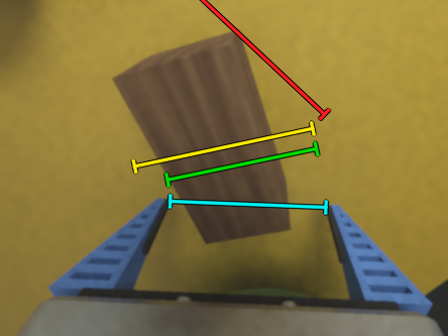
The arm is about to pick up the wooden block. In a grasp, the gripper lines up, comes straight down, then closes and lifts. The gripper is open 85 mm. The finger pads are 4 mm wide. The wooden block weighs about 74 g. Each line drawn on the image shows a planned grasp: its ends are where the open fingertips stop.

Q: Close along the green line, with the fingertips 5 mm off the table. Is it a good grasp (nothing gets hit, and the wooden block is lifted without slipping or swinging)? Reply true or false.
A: true
